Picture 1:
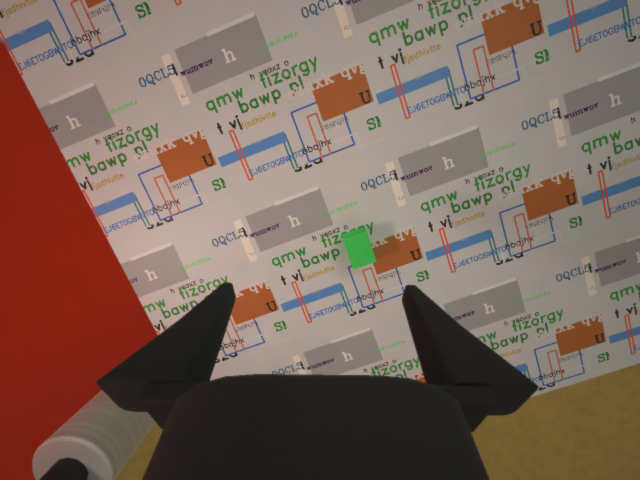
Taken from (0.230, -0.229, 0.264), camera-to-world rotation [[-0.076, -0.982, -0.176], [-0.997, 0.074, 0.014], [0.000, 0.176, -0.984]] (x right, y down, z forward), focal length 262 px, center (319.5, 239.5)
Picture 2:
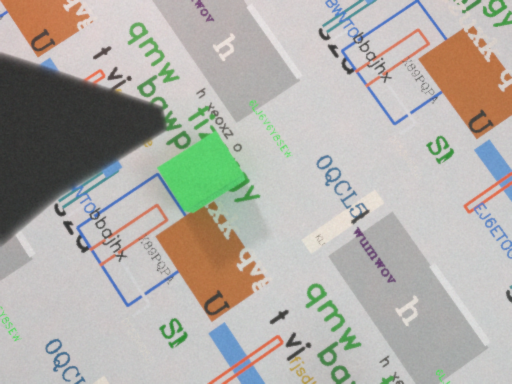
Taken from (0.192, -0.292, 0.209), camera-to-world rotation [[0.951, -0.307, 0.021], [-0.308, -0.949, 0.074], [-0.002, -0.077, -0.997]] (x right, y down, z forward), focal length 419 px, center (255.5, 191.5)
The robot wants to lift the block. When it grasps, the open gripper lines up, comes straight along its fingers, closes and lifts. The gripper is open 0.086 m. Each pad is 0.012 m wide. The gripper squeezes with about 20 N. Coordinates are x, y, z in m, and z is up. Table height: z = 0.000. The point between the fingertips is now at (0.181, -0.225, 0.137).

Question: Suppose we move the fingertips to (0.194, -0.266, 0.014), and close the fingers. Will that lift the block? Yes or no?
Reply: Yes

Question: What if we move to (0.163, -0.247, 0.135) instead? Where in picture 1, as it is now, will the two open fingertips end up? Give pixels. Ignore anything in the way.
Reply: (281, 318) and (445, 320)

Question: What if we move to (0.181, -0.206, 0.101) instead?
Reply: (222, 271) and (355, 273)

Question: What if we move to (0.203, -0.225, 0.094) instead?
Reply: (251, 234) and (382, 236)

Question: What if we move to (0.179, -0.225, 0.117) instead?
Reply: (246, 281) and (392, 282)
